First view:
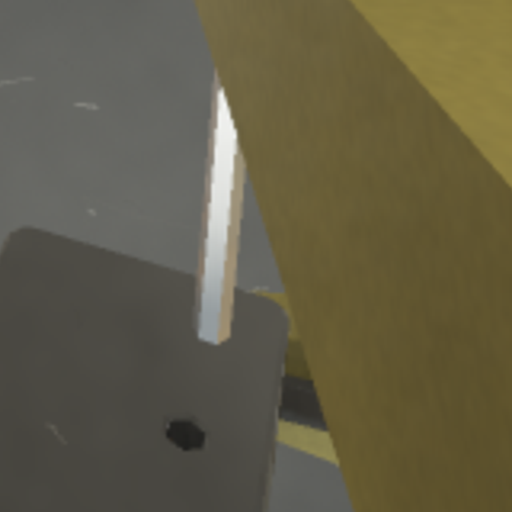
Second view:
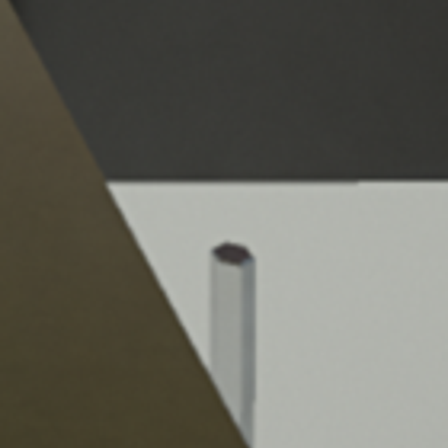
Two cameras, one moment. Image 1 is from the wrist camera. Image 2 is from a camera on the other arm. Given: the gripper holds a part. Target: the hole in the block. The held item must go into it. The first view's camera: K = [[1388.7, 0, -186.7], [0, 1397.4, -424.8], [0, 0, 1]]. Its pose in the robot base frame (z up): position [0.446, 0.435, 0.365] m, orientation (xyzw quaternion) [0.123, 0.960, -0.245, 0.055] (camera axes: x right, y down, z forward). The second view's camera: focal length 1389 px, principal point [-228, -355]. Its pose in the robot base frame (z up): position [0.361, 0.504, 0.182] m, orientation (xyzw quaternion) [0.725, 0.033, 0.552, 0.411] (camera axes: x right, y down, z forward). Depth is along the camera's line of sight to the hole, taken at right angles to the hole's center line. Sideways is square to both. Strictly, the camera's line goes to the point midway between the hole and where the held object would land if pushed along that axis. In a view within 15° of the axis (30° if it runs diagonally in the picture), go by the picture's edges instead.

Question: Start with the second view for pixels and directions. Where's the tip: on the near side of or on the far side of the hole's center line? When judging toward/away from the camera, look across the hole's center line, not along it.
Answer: Near side
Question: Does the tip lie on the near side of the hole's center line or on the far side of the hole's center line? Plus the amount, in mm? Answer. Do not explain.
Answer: 1.9 mm to the near side
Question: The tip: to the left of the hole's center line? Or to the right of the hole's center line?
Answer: Left
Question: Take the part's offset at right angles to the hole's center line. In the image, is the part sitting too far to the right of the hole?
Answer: No
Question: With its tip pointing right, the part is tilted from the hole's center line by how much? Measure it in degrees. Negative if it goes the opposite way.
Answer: -2
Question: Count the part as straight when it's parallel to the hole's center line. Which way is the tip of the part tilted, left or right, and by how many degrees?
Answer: Left, 2 degrees
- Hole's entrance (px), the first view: [186, 431]
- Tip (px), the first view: [210, 332]
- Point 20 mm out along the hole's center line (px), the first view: [206, 219]
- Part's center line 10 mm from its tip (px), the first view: [220, 230]
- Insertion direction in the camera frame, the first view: [-0.03, 0.98, 0.20]
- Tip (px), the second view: [232, 252]
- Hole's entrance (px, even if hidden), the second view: [272, 136]
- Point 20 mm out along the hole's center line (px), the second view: [258, 405]
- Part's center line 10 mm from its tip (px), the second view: [232, 386]
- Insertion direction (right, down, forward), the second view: [0.00, -0.99, -0.13]
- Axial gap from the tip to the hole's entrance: 7.8 mm
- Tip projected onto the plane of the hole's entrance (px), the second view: [238, 143]
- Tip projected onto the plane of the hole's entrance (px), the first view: [203, 412]
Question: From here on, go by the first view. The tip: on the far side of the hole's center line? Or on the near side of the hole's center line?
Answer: Far side
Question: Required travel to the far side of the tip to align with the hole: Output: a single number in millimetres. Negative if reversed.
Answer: -2.6
